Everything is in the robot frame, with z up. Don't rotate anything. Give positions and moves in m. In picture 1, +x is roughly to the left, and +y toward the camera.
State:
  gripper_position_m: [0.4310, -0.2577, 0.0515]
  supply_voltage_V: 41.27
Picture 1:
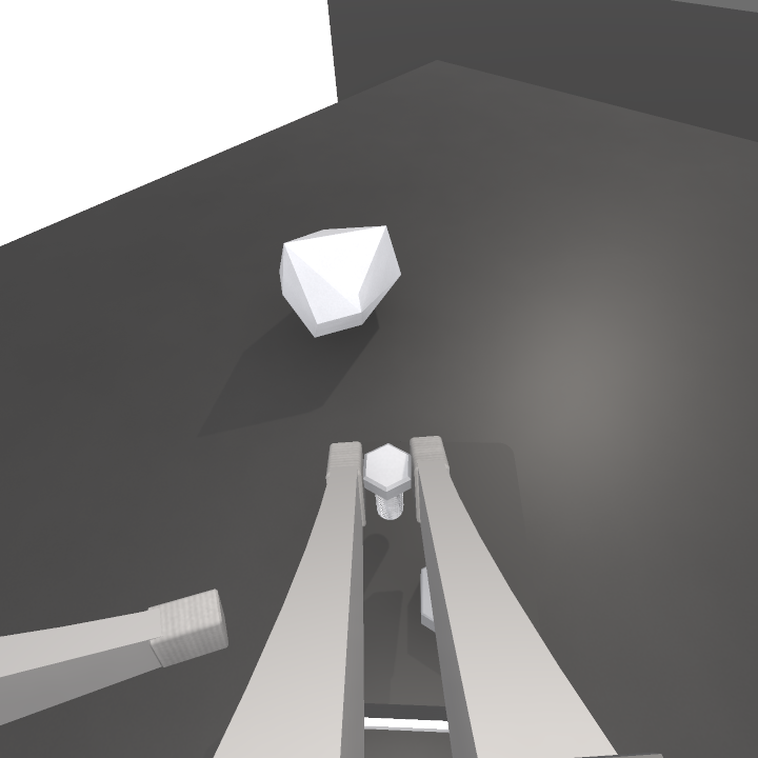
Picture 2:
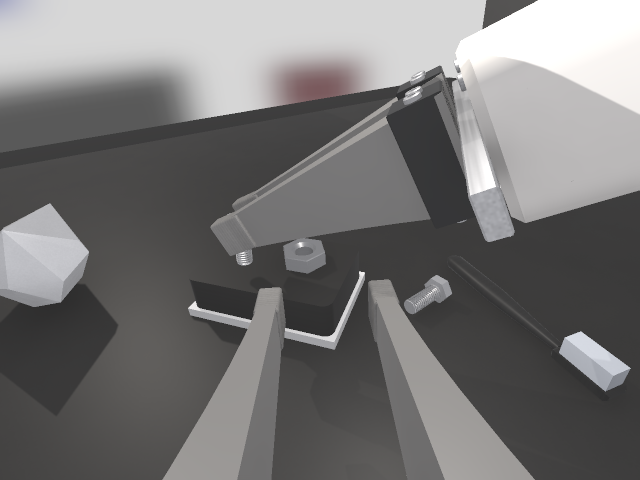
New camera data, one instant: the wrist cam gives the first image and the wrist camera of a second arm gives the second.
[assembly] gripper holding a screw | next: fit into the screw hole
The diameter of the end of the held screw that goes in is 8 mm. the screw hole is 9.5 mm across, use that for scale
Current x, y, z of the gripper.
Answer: [0.4310, -0.2577, 0.0515]

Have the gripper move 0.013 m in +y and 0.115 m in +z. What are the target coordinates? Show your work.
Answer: Now at [0.4310, -0.2577, 0.0515]
Move by [0.0000, 0.0130, 0.1150]
x: 0.4310 + 0.0000 = 0.4310
y: -0.2577 + 0.0130 = -0.2447
z: 0.0515 + 0.1150 = 0.1665
=> [0.4310, -0.2447, 0.1665]

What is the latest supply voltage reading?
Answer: 41.27 V

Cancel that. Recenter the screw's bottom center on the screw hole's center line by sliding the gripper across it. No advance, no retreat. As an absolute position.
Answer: [0.4116, -0.2340, 0.0515]
